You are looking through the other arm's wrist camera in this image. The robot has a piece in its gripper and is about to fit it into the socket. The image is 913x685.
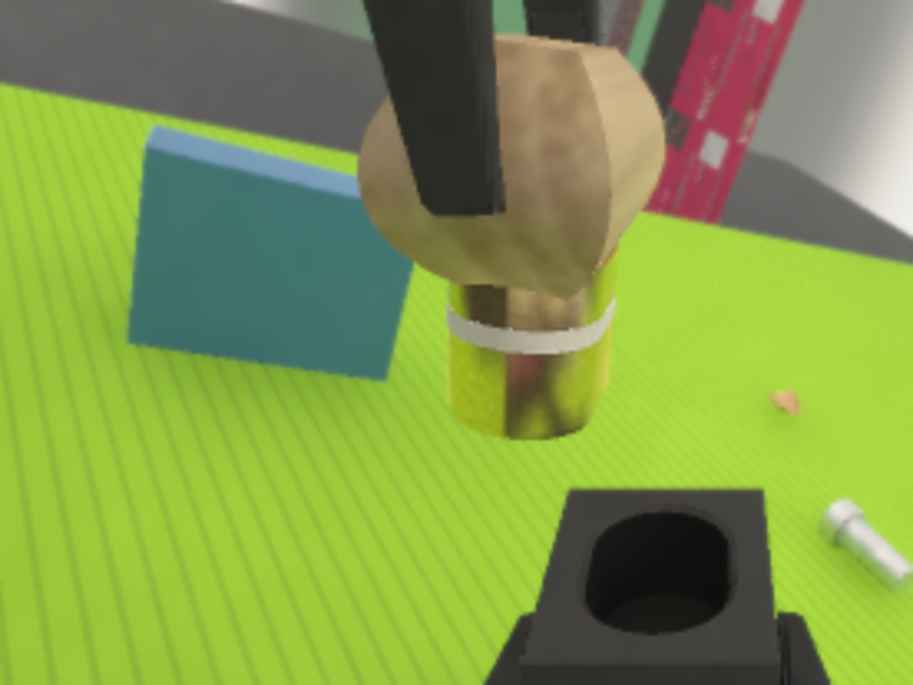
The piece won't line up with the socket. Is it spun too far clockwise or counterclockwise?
It's spun 4° too far clockwise.

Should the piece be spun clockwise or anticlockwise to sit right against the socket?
anticlockwise

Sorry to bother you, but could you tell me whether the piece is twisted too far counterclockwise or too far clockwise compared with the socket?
Clockwise

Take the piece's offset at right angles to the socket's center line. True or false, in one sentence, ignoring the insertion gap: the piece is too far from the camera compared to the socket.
True, it is too far from the camera.

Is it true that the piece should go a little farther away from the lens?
No

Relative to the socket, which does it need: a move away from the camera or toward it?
toward

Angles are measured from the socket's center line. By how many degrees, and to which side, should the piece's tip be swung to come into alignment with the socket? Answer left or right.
8 degrees, right

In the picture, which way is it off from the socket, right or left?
left

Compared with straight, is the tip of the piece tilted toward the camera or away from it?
The tip is tilted 2° toward the camera.

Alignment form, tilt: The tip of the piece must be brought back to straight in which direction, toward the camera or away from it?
The tip must be brought back 2° away from the camera.

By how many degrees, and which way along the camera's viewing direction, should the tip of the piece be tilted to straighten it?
2° away from the camera
